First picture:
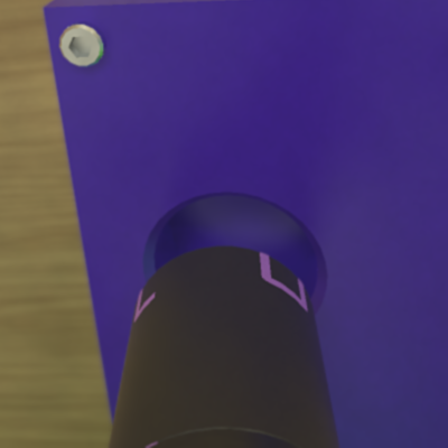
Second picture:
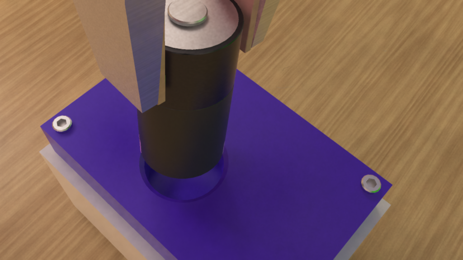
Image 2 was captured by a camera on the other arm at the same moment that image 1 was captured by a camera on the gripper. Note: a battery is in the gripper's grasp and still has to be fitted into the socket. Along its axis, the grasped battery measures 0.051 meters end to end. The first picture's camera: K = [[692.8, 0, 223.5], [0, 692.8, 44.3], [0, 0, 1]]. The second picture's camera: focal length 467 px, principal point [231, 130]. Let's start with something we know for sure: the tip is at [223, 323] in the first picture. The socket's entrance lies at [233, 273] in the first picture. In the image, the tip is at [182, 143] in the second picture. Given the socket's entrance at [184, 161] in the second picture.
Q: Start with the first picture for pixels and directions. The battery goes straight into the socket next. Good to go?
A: Not yet. Tilt the battery's tail end 7° to the left and 4° away from the viewer, pivoting on its tip. Then push it straight in.
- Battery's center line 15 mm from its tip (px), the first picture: [223, 405]
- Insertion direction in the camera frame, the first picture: [0.13, -0.33, 0.94]
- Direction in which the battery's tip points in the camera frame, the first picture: [0.00, -0.28, 0.96]
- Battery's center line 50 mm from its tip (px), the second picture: [187, 14]
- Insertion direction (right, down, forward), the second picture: [-0.05, 0.51, 0.86]
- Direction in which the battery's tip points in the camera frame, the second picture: [-0.11, 0.61, 0.78]
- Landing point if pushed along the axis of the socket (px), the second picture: [183, 160]
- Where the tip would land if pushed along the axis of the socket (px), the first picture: [233, 272]
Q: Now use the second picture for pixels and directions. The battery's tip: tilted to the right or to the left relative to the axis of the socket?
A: Left
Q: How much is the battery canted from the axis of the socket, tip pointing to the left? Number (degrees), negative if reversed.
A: 4
